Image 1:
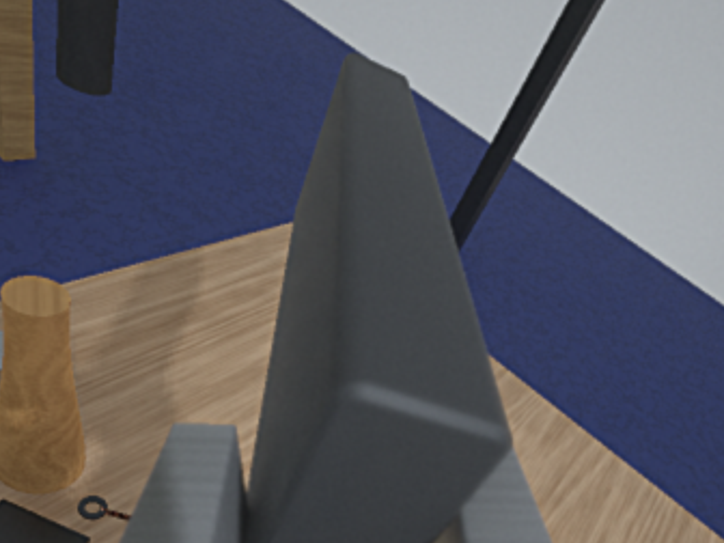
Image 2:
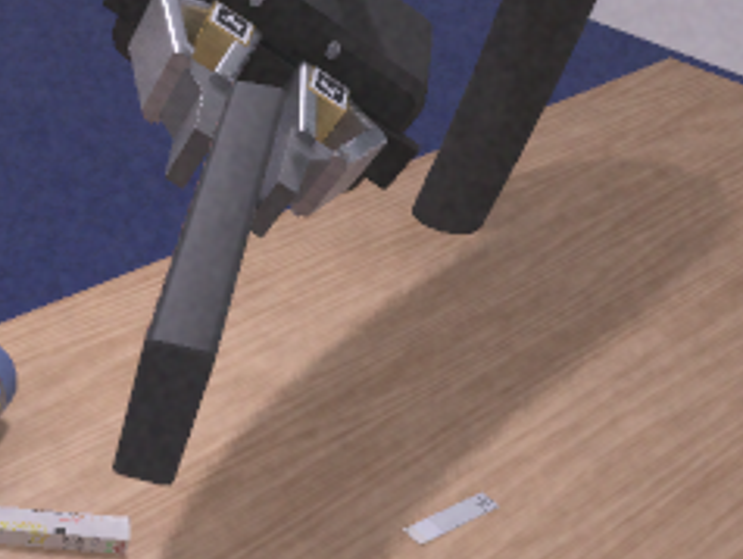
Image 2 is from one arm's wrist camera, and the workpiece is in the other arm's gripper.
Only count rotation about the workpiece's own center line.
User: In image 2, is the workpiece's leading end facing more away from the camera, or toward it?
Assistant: toward
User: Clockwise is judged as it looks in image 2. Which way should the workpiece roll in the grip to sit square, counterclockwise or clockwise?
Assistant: clockwise
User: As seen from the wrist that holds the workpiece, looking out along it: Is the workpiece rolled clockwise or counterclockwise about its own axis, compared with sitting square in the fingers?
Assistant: clockwise
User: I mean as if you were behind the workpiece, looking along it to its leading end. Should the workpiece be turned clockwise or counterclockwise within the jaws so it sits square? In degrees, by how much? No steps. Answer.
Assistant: counterclockwise, 20 degrees
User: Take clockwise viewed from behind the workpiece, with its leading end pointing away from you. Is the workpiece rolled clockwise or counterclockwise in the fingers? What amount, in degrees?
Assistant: clockwise, 20 degrees
